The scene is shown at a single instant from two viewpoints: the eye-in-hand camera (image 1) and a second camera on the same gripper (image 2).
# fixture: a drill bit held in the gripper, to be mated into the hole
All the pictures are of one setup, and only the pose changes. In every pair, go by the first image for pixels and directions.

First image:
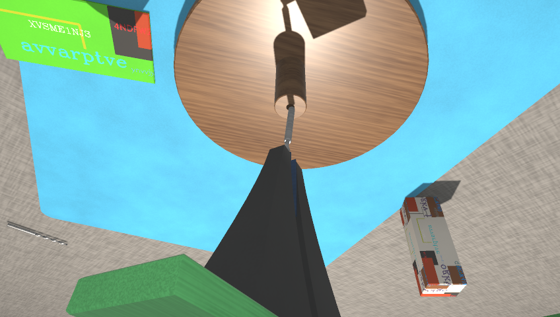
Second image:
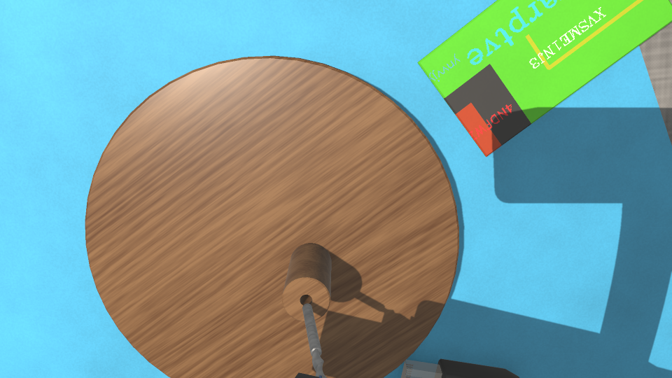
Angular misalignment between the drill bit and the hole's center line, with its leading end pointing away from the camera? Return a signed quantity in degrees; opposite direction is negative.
8
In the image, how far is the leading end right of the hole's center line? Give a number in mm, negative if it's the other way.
1
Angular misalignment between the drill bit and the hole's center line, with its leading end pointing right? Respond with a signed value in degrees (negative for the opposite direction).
4
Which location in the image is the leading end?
(291, 109)
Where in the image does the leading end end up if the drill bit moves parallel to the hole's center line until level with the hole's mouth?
(291, 105)
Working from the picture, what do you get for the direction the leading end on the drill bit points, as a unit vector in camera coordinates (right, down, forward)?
[0.09, -0.64, 0.76]
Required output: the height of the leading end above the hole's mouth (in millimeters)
3

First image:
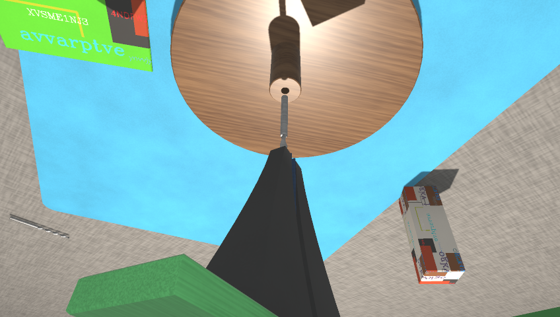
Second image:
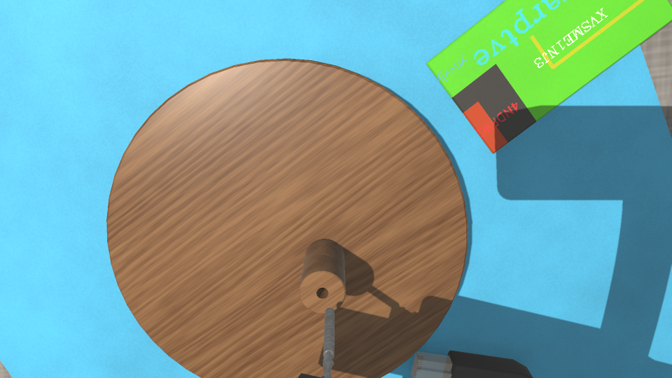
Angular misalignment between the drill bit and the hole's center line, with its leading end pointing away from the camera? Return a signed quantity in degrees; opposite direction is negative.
0
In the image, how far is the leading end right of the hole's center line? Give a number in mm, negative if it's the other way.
0
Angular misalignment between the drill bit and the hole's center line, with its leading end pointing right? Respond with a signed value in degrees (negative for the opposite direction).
0
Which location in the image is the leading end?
(284, 97)
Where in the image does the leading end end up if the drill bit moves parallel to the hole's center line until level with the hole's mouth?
(284, 85)
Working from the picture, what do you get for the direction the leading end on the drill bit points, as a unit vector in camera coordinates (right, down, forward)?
[0.02, -0.74, 0.67]
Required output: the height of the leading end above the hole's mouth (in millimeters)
9

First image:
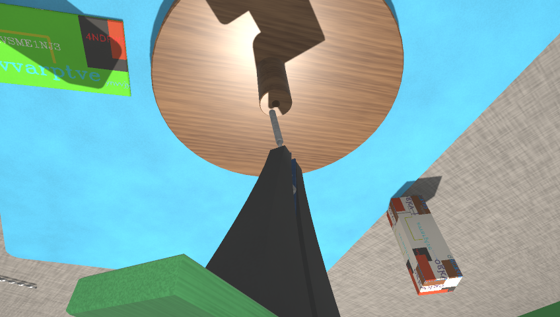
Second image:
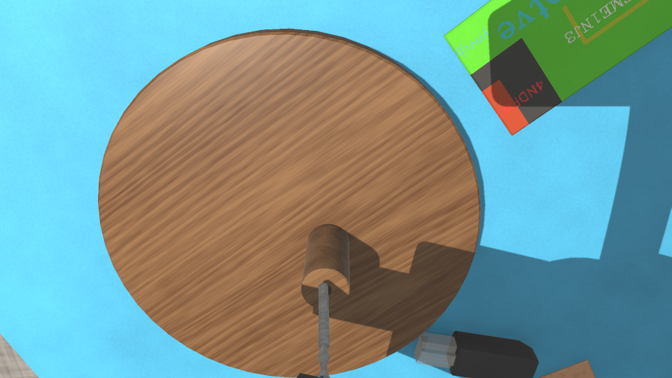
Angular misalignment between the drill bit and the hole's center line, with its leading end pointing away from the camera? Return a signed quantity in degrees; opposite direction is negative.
6
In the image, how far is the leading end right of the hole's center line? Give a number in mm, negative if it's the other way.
-2
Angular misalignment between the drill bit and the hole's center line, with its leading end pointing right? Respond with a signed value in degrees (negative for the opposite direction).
-4
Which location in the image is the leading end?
(272, 111)
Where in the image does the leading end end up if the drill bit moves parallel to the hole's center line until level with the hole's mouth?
(271, 108)
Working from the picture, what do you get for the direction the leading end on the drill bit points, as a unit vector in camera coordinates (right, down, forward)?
[-0.15, -0.60, 0.79]
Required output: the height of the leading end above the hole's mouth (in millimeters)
3

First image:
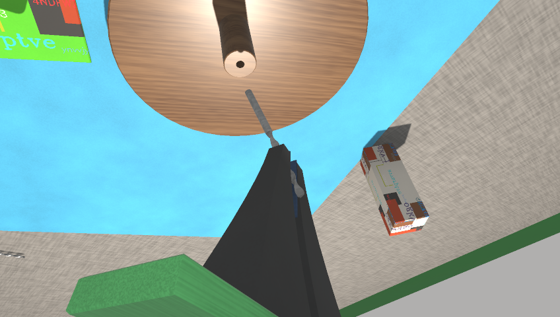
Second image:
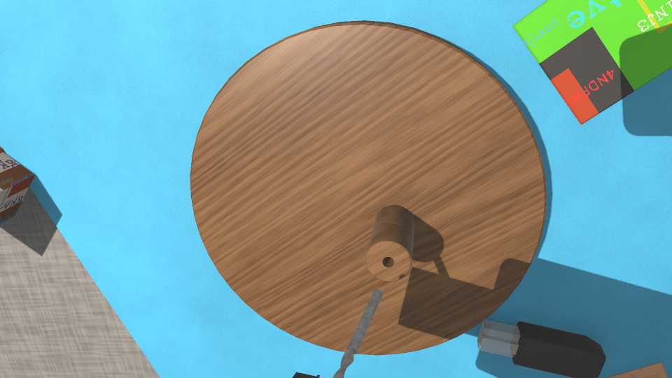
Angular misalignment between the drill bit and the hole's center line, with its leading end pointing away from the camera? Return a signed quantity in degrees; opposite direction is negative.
-4
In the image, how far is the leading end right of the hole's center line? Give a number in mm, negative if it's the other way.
1
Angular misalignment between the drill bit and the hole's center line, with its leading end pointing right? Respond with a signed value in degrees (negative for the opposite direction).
-12
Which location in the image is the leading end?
(248, 91)
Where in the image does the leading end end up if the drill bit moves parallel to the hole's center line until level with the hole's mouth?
(243, 65)
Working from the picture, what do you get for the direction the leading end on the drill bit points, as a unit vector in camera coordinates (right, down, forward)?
[-0.39, -0.75, 0.53]
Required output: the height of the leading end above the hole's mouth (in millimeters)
19

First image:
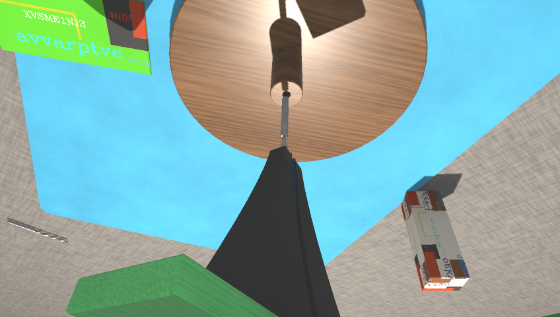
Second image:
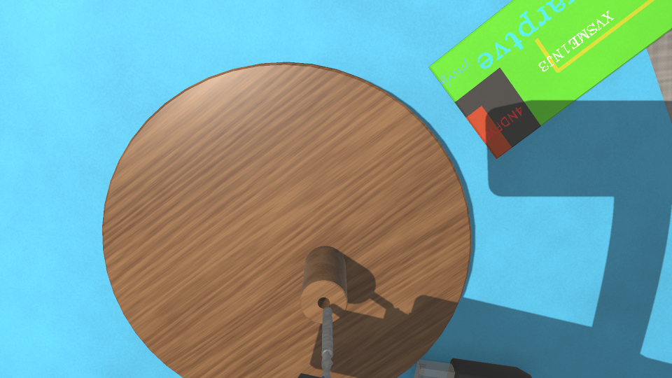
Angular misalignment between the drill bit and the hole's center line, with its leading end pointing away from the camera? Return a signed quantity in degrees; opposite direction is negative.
1
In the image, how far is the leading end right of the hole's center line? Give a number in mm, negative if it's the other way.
0
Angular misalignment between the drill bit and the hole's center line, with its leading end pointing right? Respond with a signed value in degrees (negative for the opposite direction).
0
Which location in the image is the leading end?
(285, 98)
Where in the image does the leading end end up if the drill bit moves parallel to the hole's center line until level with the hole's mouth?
(285, 92)
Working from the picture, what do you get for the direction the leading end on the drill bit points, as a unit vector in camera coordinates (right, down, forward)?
[0.03, -0.73, 0.68]
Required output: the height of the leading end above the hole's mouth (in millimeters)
5
